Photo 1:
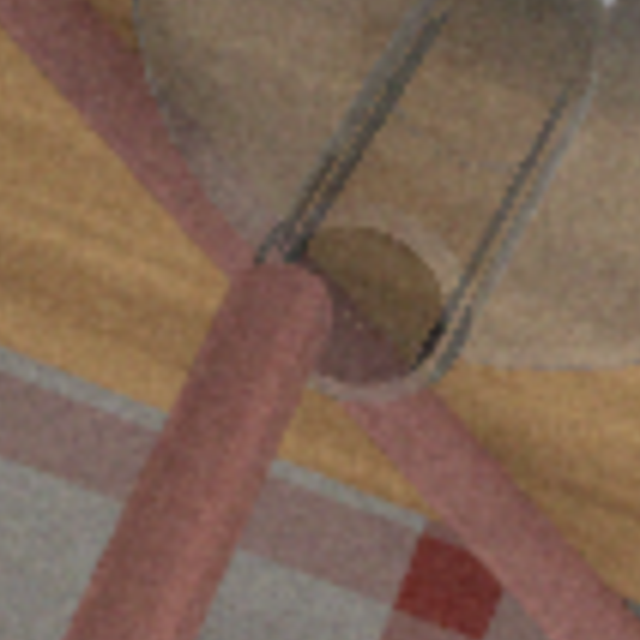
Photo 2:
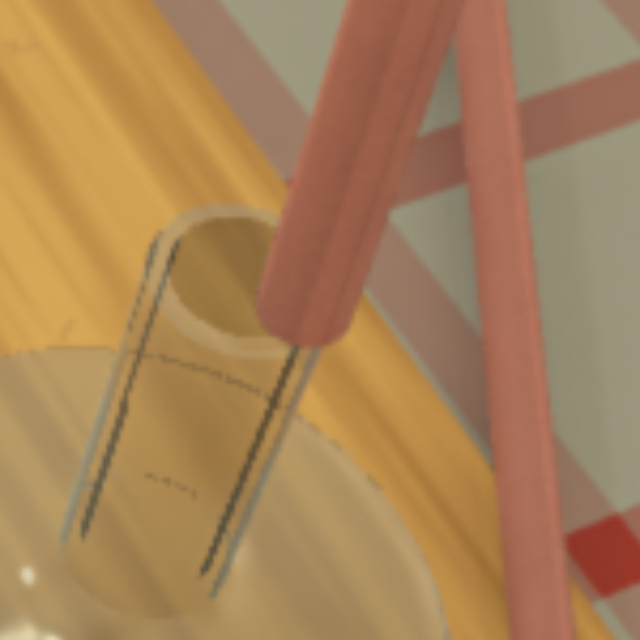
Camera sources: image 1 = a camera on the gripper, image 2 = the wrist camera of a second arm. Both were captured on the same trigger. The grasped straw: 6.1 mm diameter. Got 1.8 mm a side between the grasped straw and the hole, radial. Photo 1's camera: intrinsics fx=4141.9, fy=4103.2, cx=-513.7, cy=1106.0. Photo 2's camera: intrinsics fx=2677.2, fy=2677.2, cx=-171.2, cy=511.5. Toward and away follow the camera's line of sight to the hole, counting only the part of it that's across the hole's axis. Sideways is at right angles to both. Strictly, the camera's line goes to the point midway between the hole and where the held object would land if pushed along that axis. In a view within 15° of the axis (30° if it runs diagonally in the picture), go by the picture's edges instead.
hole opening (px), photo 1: (356, 306)
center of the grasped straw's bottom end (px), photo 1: (278, 310)
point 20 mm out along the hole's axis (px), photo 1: (255, 483)
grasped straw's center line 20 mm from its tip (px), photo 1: (194, 495)
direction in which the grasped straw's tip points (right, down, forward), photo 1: [0.35, -0.62, 0.70]
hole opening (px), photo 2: (244, 276)
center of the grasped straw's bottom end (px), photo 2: (303, 310)
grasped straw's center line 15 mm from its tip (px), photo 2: (360, 138)
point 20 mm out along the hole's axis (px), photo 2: (326, 54)
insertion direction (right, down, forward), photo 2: [-0.10, 0.56, 0.82]
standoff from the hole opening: 0.3 mm
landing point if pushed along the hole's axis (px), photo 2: (302, 313)
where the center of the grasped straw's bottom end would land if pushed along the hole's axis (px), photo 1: (280, 307)

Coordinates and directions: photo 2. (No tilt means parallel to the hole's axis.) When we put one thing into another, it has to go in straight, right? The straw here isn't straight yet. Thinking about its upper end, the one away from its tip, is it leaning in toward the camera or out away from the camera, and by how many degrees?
Out away from the camera, 2.5 degrees.

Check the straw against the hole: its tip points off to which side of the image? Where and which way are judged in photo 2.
Right

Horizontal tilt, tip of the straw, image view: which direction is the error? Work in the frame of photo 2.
Right

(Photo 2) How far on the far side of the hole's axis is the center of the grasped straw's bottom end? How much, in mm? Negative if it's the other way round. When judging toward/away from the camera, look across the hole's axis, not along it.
-1.3

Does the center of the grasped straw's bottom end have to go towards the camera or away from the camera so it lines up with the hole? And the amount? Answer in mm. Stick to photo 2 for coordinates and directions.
1.3 mm away
